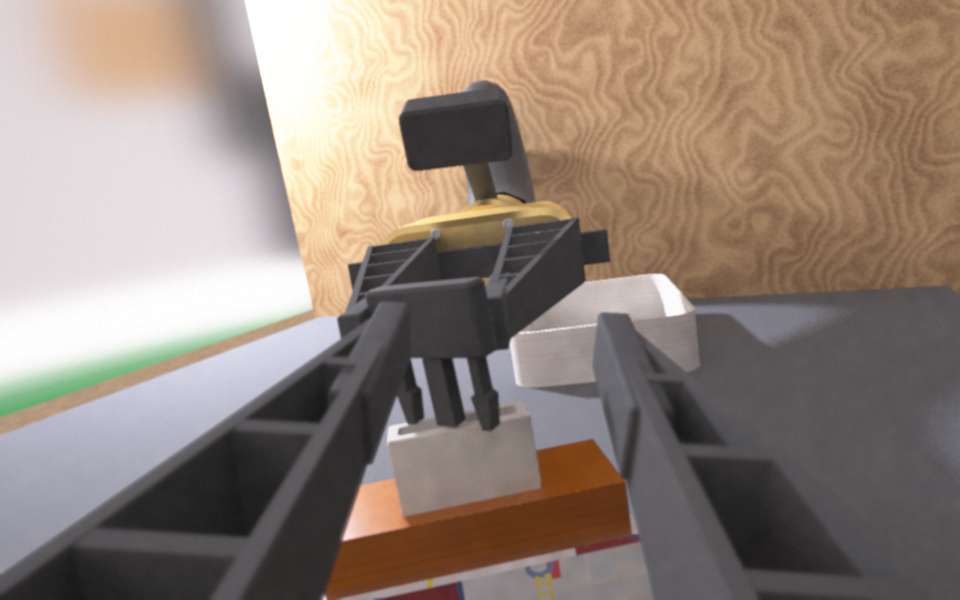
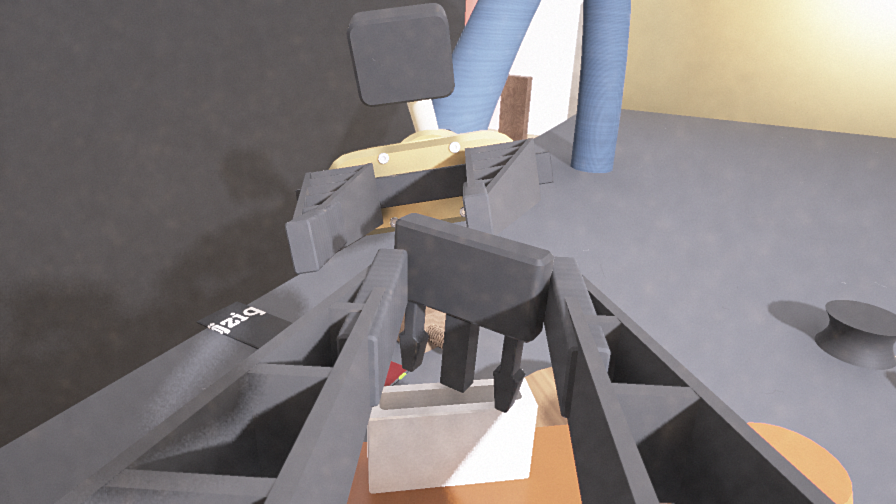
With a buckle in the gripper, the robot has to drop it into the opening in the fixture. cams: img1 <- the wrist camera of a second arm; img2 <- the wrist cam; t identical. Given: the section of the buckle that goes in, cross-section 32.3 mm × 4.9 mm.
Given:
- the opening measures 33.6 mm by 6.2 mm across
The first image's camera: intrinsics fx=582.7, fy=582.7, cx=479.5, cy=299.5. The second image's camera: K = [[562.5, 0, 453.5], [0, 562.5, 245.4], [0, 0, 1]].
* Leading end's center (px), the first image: [451, 423]
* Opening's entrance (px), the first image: [457, 420]
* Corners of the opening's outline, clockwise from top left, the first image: [398, 427], [515, 404], [519, 412], [397, 436]
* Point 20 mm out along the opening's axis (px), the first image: [445, 351]
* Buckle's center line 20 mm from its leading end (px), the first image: [436, 353]
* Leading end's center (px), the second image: [456, 384]
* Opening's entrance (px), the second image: [451, 396]
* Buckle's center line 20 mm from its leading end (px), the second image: [463, 311]
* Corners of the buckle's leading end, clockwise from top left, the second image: [401, 367], [412, 358], [515, 402], [506, 413]
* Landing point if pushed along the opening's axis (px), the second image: [456, 386]
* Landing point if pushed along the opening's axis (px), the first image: [452, 425]
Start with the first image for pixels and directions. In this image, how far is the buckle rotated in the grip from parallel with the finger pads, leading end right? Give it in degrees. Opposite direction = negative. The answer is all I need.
+3.1
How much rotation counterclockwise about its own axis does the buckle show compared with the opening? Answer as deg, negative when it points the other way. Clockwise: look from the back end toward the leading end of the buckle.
-40.3
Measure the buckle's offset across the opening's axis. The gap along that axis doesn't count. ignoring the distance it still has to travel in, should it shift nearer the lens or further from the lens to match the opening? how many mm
further from the lens, 3.4 mm
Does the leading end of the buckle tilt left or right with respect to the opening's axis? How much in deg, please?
2.3 degrees right
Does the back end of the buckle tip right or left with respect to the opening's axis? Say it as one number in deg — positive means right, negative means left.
-2.3
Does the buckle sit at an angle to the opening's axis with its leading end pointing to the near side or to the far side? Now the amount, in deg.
0.0 degrees
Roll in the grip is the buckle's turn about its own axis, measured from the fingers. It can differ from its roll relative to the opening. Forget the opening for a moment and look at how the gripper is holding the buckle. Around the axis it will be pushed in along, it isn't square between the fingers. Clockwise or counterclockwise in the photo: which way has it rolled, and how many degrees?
clockwise, 27.4 degrees
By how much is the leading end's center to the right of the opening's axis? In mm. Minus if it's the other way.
-1.8
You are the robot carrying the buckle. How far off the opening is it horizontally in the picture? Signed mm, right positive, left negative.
-1.8 mm
